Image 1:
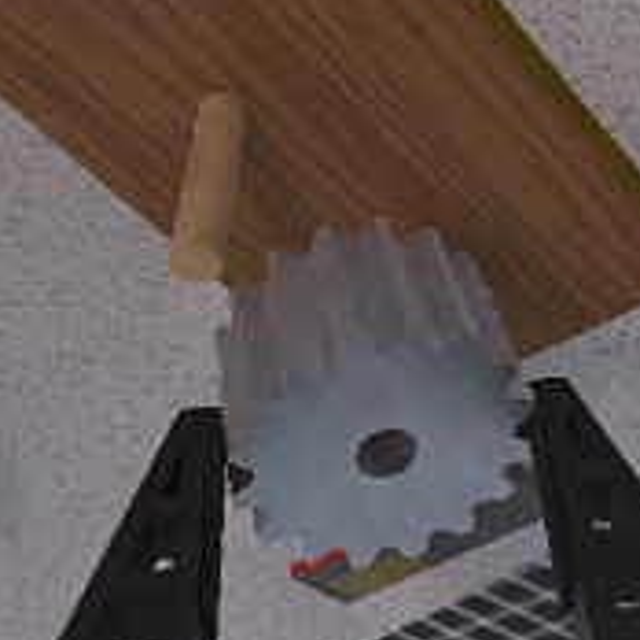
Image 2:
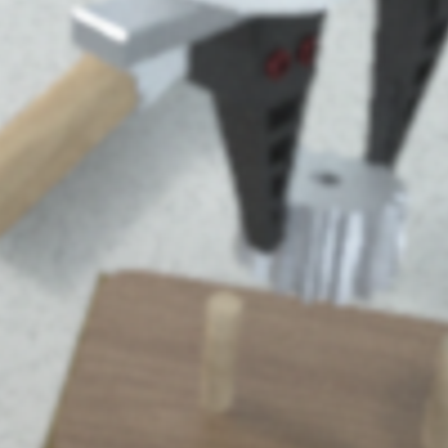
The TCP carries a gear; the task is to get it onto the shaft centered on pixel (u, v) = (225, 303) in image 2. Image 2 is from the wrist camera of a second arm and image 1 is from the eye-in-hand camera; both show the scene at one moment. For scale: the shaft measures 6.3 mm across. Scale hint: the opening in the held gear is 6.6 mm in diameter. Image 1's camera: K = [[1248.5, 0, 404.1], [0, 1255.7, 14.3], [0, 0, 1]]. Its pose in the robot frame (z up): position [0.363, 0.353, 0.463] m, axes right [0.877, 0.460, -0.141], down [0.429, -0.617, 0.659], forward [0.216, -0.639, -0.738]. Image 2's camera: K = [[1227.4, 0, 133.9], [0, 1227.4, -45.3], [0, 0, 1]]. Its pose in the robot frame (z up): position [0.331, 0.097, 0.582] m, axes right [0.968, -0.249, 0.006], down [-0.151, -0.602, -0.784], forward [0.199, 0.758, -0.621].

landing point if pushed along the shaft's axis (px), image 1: (355, 305)
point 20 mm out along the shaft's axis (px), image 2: (233, 224)
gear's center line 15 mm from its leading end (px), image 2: (324, 194)
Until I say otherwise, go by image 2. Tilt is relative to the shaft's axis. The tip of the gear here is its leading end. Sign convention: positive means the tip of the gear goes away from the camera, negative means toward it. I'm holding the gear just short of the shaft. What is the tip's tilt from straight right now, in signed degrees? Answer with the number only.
-15
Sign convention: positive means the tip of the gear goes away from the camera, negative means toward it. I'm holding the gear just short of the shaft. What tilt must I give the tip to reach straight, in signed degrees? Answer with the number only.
15
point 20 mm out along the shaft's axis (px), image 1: (169, 412)
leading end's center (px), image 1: (354, 334)
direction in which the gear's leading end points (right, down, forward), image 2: [-0.09, 0.97, 0.23]
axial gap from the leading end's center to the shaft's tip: 4.4 mm
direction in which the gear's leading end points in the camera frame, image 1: [-0.21, -0.44, 0.87]
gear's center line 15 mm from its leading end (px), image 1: (380, 430)
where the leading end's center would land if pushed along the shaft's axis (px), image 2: (312, 280)
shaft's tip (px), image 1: (195, 264)
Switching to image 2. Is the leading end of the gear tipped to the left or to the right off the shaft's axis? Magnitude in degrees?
0°
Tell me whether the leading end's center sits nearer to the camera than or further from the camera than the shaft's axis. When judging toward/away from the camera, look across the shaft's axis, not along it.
further
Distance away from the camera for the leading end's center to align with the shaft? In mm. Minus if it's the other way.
-10.4
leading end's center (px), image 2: (314, 263)
